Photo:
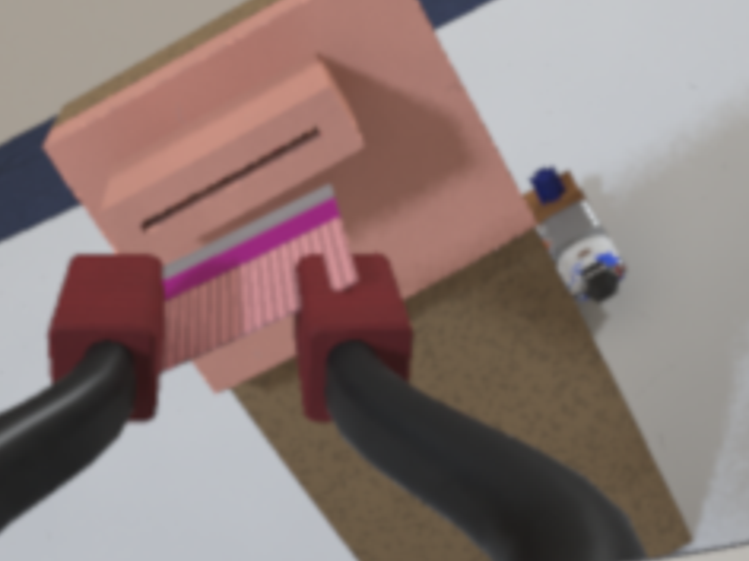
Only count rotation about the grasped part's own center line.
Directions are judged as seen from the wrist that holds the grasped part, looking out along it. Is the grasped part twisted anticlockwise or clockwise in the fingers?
Anticlockwise

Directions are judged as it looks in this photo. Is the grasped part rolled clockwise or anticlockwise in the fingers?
Anticlockwise

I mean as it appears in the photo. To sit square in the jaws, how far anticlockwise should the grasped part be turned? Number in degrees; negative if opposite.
-29

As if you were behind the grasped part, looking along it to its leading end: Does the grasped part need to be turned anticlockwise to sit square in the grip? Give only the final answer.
No

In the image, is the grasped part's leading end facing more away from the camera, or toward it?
Away
